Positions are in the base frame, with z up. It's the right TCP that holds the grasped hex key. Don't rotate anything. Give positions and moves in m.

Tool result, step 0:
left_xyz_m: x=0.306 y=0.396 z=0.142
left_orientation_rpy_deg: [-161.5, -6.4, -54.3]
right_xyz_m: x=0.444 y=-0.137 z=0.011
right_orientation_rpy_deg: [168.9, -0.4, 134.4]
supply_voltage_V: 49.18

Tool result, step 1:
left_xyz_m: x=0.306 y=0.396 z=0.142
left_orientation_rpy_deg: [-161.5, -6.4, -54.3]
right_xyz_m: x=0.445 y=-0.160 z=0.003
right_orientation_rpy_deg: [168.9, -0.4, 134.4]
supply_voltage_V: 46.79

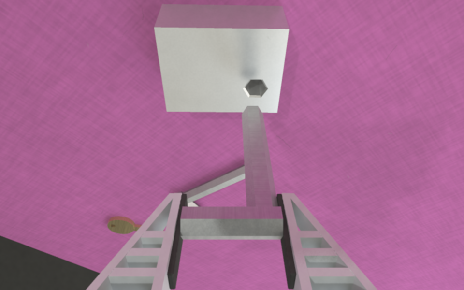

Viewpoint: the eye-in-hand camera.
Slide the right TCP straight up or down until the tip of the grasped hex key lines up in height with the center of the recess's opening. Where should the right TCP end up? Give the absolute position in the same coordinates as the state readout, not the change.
x=0.445 y=-0.160 z=-0.012
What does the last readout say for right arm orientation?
[168.9, -0.4, 134.4]
